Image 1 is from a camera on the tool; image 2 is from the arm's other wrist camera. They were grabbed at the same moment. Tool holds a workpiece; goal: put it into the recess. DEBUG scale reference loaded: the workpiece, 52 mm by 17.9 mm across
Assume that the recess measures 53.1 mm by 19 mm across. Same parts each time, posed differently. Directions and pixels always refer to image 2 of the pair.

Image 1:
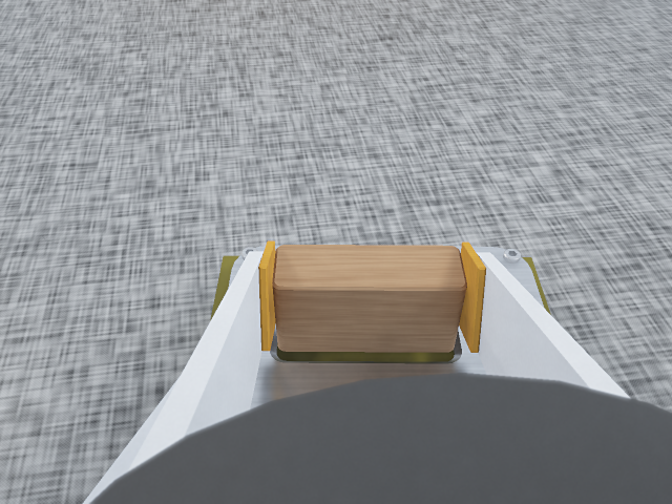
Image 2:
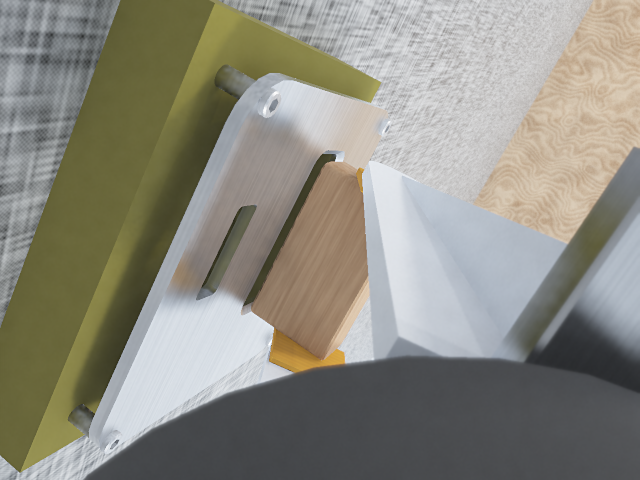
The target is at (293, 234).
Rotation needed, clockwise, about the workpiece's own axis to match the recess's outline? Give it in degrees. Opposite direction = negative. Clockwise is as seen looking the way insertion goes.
0
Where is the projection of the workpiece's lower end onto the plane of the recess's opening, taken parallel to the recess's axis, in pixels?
(293, 234)
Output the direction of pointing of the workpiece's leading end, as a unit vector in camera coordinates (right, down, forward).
[-0.82, -0.52, 0.25]
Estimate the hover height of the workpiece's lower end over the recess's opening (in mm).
1

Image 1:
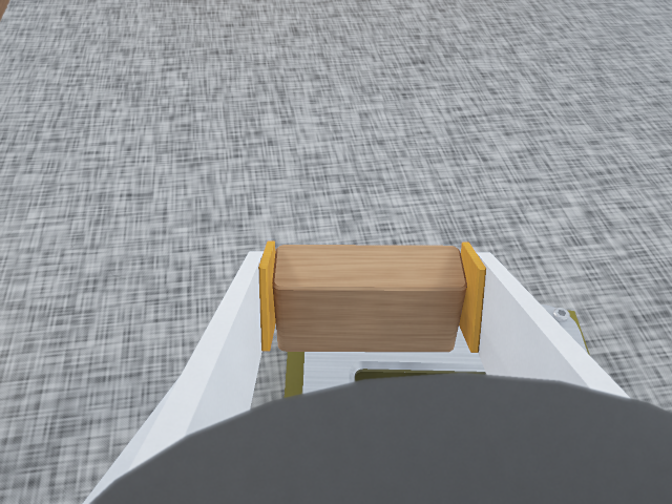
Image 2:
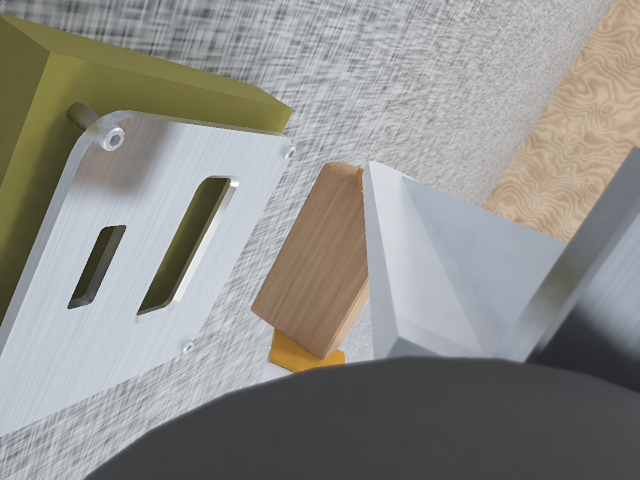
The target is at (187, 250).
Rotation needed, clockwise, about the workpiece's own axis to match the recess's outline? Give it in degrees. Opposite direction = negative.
0
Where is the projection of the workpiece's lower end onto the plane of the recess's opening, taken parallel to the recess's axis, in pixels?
(223, 184)
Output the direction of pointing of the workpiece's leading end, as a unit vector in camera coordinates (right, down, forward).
[-0.82, -0.52, 0.25]
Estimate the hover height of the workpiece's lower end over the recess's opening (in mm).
30

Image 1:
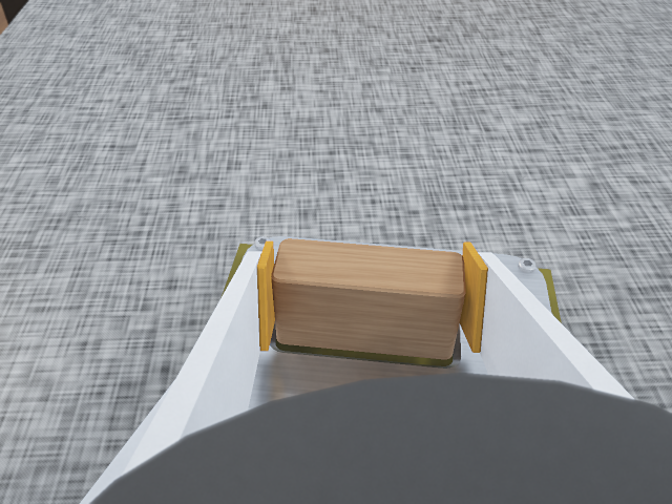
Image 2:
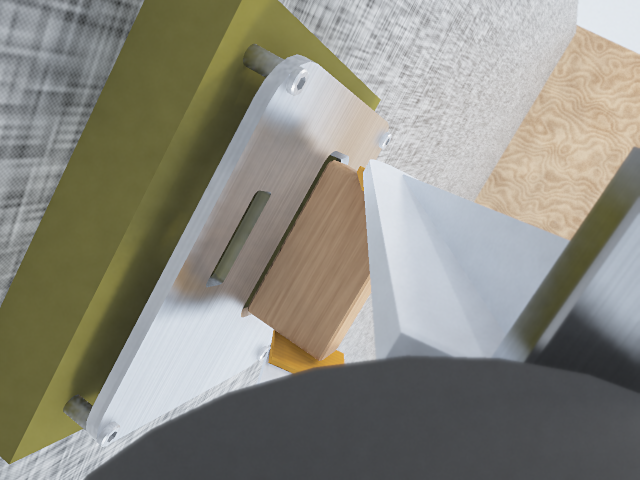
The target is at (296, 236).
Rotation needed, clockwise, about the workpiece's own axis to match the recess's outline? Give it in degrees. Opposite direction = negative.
0
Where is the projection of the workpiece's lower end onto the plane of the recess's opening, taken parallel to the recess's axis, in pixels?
(296, 236)
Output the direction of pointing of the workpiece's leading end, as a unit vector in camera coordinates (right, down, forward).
[-0.82, -0.52, 0.25]
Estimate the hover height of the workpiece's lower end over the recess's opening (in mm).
0

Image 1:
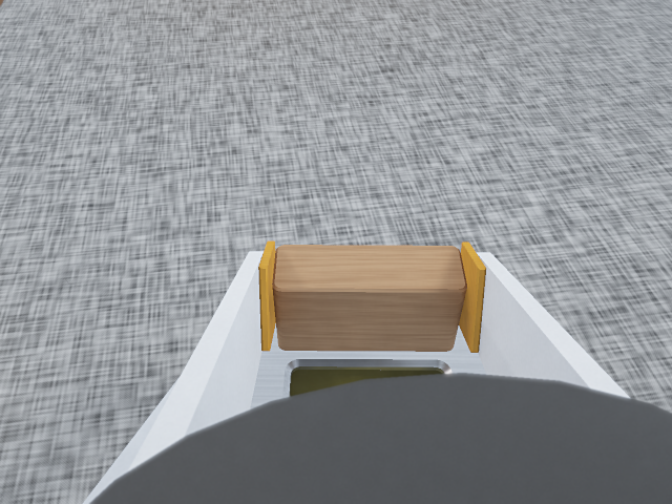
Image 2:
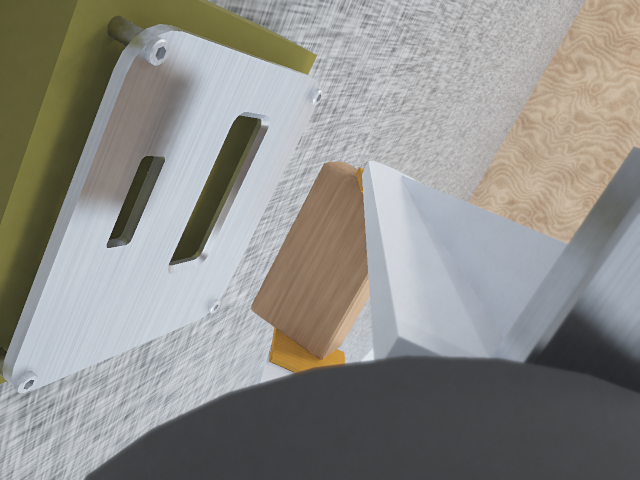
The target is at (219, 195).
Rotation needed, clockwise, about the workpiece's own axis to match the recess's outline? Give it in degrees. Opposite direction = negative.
0
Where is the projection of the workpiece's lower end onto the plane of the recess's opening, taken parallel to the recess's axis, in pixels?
(224, 188)
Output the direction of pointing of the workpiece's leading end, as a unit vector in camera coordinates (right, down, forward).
[-0.81, -0.52, 0.28]
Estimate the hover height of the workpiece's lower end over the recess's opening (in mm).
29

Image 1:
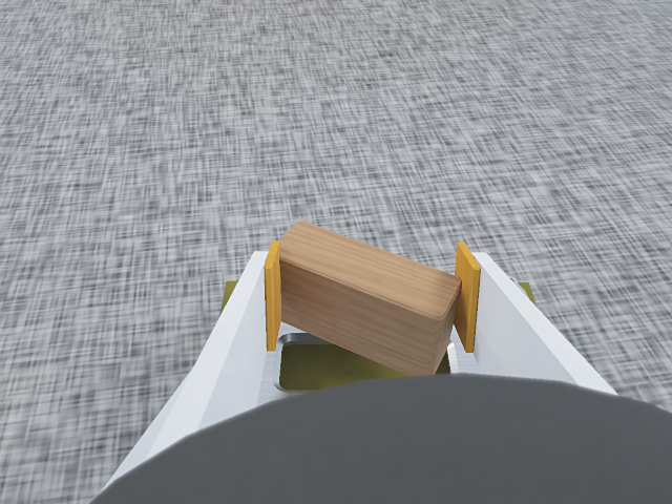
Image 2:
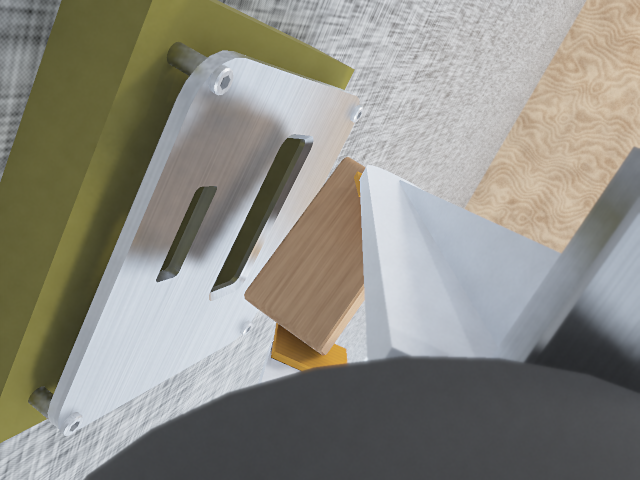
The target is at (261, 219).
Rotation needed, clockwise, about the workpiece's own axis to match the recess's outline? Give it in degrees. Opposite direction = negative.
-27
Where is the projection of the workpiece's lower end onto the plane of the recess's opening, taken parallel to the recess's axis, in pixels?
(269, 212)
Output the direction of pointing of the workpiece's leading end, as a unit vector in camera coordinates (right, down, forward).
[-0.81, -0.54, 0.23]
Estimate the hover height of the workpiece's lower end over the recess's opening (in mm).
11

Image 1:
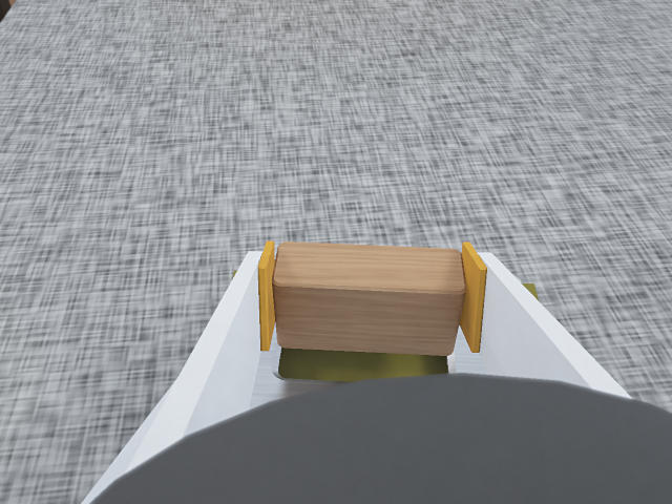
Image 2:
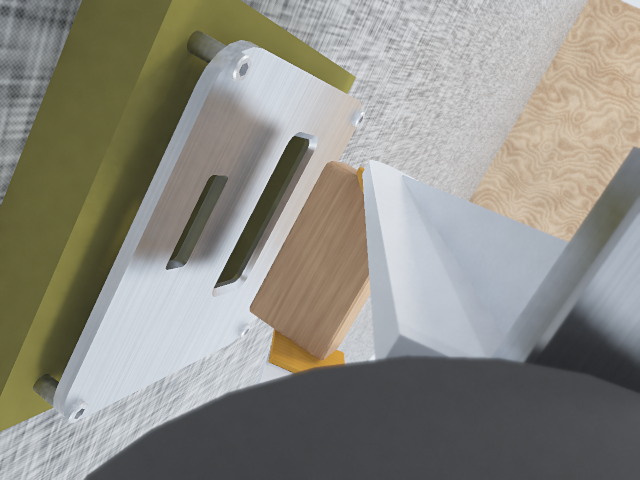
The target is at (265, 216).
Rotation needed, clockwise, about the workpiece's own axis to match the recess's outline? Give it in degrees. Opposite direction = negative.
0
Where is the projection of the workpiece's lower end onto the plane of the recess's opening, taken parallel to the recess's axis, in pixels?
(265, 216)
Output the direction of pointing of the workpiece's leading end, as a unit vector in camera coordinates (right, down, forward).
[-0.82, -0.52, 0.25]
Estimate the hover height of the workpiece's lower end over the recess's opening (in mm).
12
